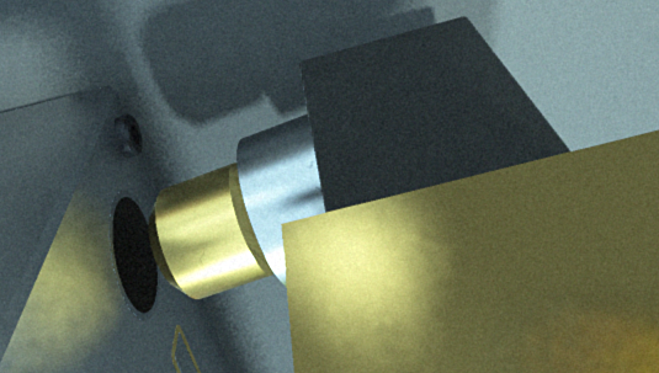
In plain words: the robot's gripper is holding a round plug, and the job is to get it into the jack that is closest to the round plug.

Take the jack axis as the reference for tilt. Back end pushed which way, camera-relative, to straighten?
Away from the camera.

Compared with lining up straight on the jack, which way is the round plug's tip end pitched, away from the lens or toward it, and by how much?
Away from the lens, 4°

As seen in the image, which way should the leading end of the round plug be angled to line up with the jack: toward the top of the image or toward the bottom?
top

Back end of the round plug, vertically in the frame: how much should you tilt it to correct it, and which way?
7°, down
